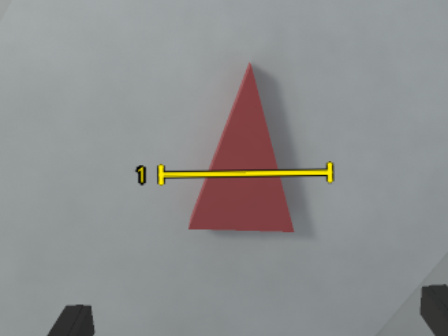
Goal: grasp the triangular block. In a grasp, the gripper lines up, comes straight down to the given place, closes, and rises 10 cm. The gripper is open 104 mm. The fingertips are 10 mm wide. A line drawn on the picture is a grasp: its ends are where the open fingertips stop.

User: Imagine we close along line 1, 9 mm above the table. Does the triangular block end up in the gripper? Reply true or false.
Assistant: true
